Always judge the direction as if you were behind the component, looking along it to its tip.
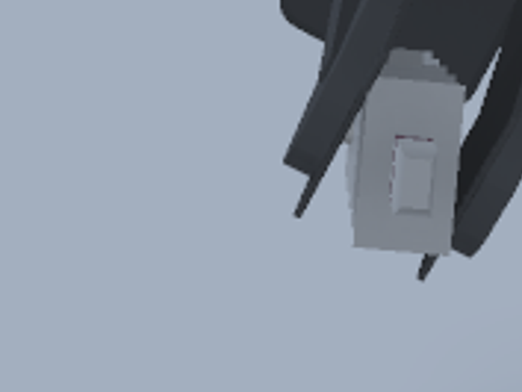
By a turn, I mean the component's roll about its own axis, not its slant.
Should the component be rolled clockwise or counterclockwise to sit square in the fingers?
Counterclockwise

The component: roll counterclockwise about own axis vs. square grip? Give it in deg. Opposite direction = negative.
-21.4
